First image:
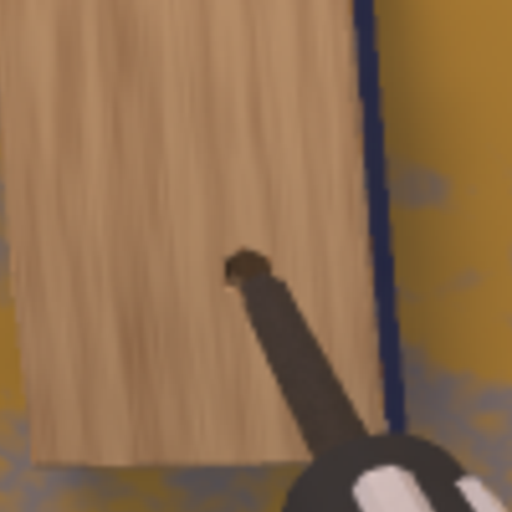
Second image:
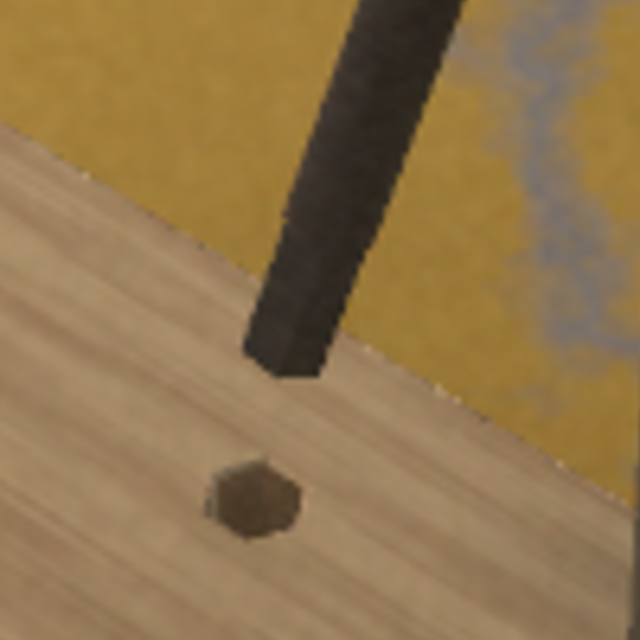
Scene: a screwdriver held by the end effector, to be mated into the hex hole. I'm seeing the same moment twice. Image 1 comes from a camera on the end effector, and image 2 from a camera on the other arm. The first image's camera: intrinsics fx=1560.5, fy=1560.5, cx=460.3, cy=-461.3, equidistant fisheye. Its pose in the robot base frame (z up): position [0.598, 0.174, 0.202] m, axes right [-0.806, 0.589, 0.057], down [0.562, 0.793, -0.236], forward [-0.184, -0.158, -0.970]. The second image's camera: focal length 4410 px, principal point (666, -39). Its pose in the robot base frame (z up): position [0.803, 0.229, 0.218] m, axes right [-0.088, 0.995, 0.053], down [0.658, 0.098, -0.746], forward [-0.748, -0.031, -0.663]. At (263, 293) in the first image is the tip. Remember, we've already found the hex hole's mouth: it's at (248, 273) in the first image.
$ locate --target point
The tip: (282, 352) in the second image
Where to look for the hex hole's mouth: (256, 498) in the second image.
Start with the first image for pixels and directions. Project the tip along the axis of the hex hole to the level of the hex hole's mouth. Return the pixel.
(269, 271)

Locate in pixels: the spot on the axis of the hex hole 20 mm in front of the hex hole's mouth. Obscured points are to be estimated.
(233, 316)

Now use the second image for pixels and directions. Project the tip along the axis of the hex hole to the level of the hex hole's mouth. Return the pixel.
(283, 474)

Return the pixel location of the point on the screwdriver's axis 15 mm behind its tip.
(354, 157)

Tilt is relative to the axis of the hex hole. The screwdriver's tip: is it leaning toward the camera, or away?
toward

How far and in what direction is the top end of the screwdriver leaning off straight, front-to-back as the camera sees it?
4° away from the camera

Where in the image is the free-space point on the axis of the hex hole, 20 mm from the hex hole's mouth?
(253, 258)

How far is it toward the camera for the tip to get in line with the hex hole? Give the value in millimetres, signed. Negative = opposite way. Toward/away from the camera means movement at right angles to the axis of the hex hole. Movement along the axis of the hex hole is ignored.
+2

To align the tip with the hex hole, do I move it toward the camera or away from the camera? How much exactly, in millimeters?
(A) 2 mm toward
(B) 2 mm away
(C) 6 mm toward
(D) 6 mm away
A

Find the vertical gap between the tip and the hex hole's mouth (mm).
10

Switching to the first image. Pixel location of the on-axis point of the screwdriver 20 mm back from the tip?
(300, 367)

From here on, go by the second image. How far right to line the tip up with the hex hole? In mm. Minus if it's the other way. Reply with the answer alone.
-2

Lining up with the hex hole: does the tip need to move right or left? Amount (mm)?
2 mm left

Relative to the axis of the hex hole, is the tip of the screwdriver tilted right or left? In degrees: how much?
15° left

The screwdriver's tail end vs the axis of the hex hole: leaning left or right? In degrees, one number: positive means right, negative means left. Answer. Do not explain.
+15

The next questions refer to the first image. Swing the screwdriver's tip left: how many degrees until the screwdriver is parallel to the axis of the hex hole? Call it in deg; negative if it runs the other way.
-14

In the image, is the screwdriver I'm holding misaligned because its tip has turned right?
No

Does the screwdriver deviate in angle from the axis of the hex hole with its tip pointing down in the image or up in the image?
up
